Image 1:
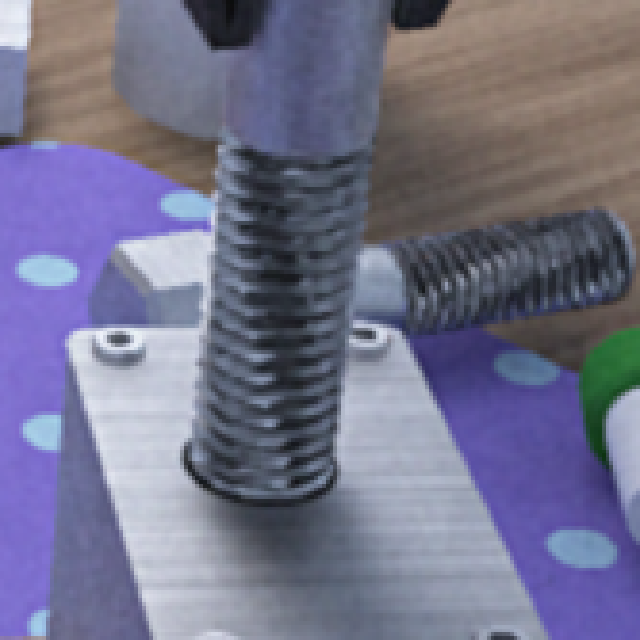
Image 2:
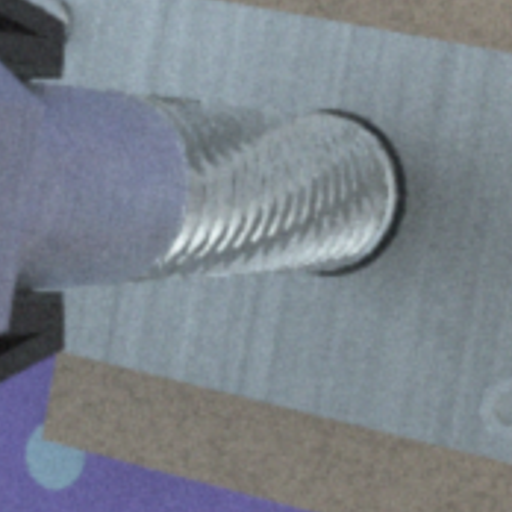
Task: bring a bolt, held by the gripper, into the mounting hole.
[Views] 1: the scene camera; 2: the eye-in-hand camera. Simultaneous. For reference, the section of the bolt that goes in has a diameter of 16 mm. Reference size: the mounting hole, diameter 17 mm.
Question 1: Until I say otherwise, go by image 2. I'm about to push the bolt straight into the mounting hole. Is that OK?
Yes. It's lined up and straight, so slide it straight in.
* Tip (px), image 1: (260, 463)
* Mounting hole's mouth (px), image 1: (259, 463)
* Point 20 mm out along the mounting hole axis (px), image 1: (277, 303)
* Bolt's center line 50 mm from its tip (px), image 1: (307, 45)
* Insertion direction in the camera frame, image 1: [-0.03, 0.88, 0.48]
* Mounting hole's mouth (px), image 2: (329, 192)
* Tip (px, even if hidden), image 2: (326, 192)
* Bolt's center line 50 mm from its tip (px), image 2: (41, 185)
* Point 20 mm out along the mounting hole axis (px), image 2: (234, 190)
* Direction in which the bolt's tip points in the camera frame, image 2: [0.30, 0.00, 0.95]
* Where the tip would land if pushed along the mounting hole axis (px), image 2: (327, 192)
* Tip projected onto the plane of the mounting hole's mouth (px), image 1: (260, 464)

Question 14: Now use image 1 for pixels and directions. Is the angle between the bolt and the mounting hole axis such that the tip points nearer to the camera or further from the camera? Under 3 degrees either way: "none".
none
